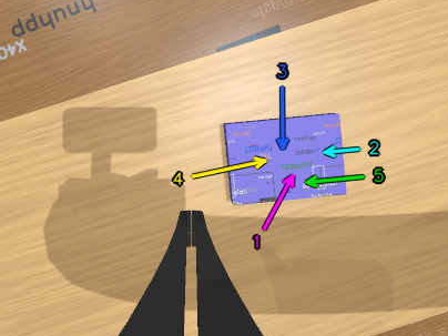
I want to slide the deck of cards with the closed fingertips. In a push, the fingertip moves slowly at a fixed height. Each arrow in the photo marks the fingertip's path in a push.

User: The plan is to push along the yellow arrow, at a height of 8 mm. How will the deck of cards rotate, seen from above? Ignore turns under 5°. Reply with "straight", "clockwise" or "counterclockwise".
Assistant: straight
